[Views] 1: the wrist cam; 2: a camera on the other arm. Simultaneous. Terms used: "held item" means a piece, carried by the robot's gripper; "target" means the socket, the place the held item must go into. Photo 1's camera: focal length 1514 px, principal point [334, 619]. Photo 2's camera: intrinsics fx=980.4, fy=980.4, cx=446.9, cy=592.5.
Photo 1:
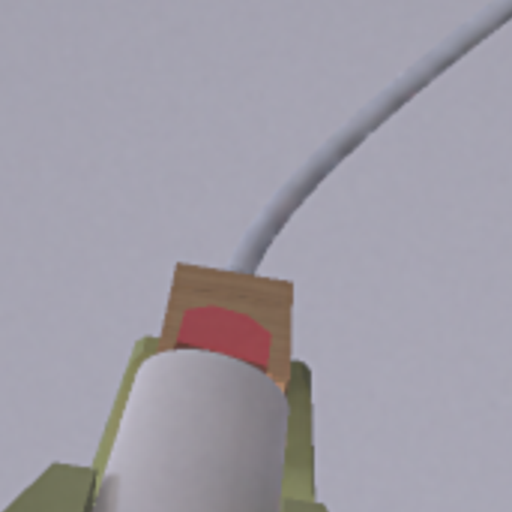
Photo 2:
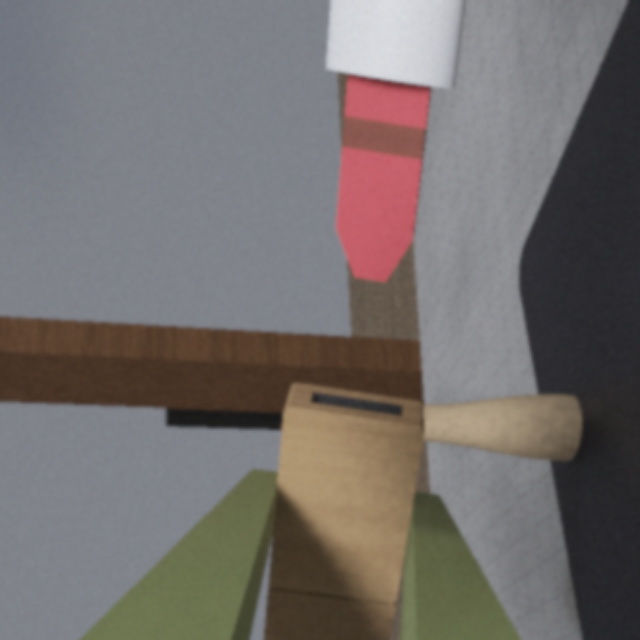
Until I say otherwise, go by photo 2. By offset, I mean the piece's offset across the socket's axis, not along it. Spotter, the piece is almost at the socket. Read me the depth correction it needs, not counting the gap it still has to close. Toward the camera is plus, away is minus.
+12.9 mm
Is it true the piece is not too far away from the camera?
No
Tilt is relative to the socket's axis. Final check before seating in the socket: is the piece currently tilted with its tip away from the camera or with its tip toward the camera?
It is tilted with its tip 2° toward the camera.
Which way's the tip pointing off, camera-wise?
Toward the camera.
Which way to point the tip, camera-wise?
Away from the camera.
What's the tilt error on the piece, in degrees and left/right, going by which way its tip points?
2° right
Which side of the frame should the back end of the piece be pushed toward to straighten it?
Right
